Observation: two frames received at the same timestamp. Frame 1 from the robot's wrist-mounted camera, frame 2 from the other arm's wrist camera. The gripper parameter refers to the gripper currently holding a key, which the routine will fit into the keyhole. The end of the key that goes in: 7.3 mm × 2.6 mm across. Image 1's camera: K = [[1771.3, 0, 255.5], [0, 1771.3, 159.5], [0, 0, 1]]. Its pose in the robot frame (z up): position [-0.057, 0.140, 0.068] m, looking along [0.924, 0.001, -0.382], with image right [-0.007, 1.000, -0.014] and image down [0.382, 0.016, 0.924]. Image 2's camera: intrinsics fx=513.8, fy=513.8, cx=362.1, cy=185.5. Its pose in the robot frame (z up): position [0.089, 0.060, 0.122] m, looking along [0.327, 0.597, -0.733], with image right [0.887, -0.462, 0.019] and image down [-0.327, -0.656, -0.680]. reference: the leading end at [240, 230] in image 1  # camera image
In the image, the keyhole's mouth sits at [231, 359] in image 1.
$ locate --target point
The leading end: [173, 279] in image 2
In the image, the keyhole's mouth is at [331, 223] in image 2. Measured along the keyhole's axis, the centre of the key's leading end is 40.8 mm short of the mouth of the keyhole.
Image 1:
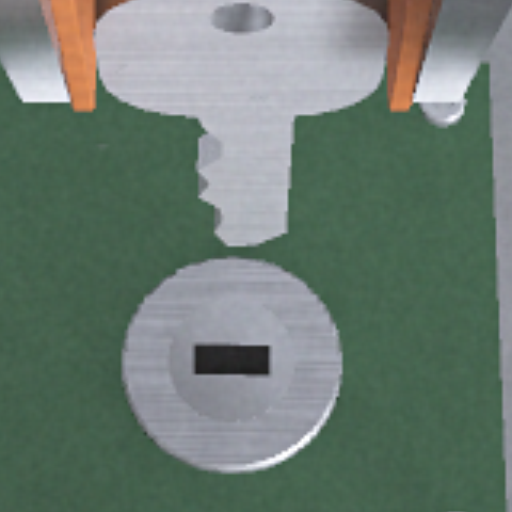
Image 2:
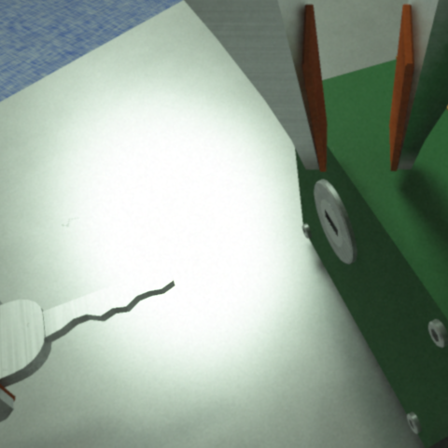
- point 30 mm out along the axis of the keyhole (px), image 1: [229, 266]
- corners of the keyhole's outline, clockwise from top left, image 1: [194, 344], [270, 345], [269, 375], [193, 374]
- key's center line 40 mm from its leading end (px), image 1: [241, 8]
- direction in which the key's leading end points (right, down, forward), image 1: [-0.01, 0.38, 0.92]
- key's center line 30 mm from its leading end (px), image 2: [34, 332]
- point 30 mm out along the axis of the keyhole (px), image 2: [219, 266]
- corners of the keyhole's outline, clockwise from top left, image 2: [325, 208], [338, 230], [338, 237], [325, 216]
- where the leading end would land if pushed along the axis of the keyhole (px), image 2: [329, 219]
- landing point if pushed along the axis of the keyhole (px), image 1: [241, 365]
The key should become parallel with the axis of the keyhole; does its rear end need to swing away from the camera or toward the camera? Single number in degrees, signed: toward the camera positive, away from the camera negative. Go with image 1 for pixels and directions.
0.0
